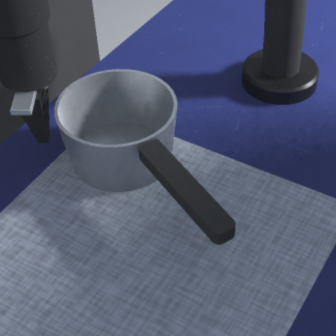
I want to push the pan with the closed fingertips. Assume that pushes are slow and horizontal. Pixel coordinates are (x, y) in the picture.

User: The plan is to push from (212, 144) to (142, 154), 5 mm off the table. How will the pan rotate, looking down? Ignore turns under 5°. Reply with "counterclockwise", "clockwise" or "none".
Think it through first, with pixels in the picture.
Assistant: In the picture, it goes mostly left.
The center of mass is at (123, 141). Projected to the push's height, it's at (125, 157).
The push's line passes through the center of mass.
Pushing left, through the center of mass, slides it with almost no turn.
Answer: none
